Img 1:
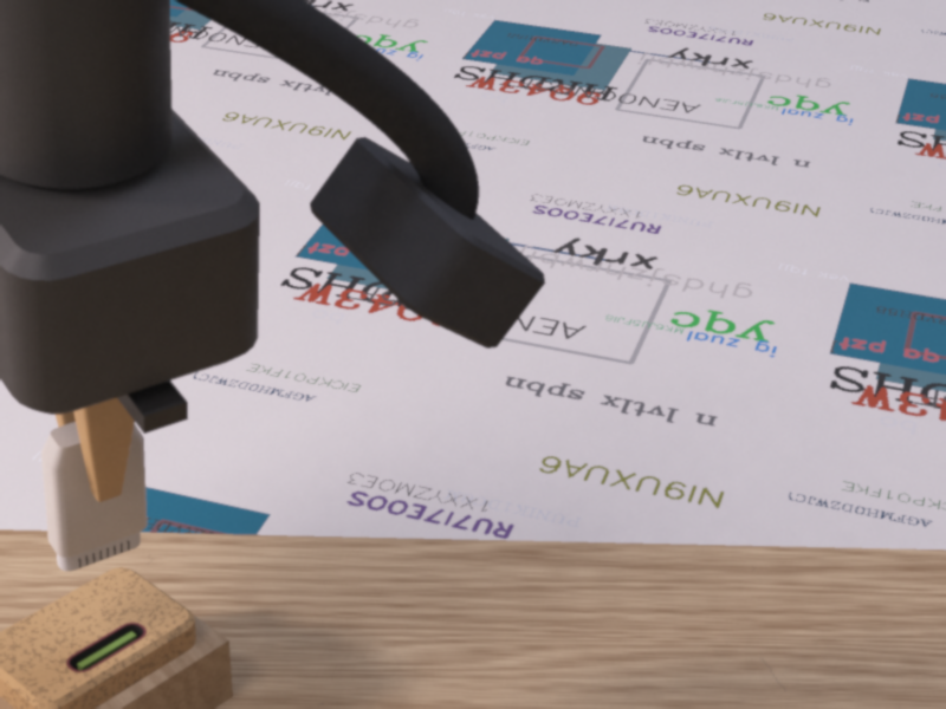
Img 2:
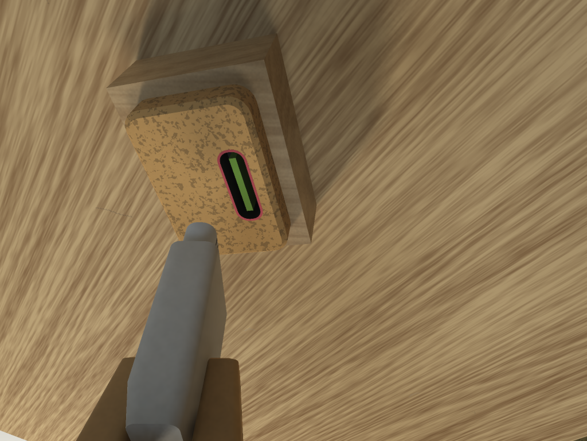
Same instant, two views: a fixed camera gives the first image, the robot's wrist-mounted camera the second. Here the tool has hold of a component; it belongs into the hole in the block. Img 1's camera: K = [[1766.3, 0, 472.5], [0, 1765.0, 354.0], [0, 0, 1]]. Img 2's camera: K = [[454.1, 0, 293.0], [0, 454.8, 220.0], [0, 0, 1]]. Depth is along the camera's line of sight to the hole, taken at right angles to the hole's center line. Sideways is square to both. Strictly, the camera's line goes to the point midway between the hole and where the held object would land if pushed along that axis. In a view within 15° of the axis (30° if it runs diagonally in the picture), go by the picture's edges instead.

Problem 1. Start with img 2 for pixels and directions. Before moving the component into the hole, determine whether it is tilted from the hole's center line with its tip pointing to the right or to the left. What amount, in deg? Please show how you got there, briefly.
Tip at x=205, y=259
30 mm back along its center line: x=179, y=378
If it were straight, that would be at x=159, y=377
The difference has a component of 19.1 px to the right
At about 5.7 px/mm, that's 19.1 / 5.7 = 3.4 mm
Its back end leans asin(3.4 / 30) = 7° that way, so its tip points to the left
Final answer: left, 7°
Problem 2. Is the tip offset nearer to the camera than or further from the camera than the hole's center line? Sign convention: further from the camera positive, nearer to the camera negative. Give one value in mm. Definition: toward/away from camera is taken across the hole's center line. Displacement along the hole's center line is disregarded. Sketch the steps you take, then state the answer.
Img 2: tip at x=205, y=259, hole at x=240, y=187
Img 1: tip at x=99, y=552, hole at x=106, y=647
Let g be the gap along the axis, d the offset away from img 2's camera, and s the offset to the right in img 2
s ≈ -1.7 mm
In img 2 it looks 18.3 mm out along the axis: 0.61 g + 0.79 d + 0.01 s = 18.3
In img 1 it looks 1.0 mm across the axis (right is positive): -1.0 d - 0.02 s = 1.0
Solving: g = 31.3 mm, d = -1.0 mm
Final answer: -1.0
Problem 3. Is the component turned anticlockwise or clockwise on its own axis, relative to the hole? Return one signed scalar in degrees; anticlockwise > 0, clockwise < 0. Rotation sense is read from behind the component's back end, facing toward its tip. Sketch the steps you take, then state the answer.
Across its tip, its midline runs from x=191, y=259 to x=220, y=259
Matched to the hole, that would run from x=192, y=261 to x=219, y=257
So it's rolled about 13° clockwise
Final answer: -13
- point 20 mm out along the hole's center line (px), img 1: x=100, y=590
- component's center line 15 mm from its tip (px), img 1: x=96, y=510
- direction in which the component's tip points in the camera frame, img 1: [-0.09, 0.78, 0.62]
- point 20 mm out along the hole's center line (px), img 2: x=223, y=233
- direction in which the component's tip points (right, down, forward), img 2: [0.01, -0.63, 0.77]
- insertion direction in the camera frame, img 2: [0.13, -0.63, 0.77]
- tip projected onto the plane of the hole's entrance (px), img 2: x=236, y=182
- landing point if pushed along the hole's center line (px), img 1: x=110, y=642
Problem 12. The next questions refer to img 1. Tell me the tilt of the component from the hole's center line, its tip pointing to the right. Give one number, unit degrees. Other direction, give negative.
-2
